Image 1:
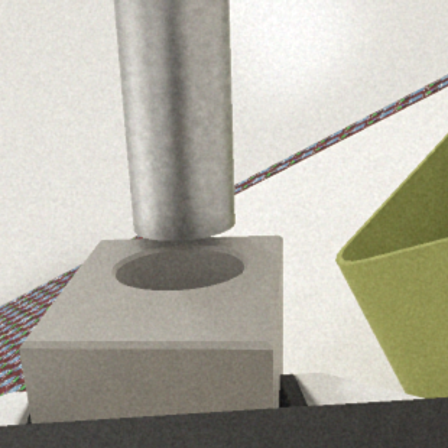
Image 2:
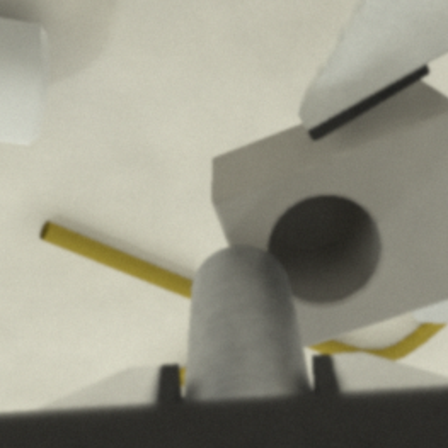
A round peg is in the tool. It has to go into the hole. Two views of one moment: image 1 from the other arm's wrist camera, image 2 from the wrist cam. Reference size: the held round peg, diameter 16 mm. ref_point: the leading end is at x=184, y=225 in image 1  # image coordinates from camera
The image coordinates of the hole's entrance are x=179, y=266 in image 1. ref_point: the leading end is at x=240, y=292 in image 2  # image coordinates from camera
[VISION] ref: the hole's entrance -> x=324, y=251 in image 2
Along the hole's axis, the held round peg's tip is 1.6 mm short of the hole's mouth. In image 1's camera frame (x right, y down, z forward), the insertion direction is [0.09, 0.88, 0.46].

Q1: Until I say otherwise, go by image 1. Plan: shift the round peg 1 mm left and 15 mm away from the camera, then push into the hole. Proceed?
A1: Not yet. That move goes the wrong way. Move the round peg 1 mm left and 15 mm toward the camera. Then guide it straight in.
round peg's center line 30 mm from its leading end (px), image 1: x=172, y=14
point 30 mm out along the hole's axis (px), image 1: x=165, y=34
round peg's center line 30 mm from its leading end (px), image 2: x=245, y=369
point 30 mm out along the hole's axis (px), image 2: x=348, y=320
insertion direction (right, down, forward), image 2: [0.04, -0.41, 0.91]
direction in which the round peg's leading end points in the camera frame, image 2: [0.04, -0.41, 0.91]
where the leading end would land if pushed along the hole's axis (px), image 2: x=240, y=289
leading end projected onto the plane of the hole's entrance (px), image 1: x=184, y=235
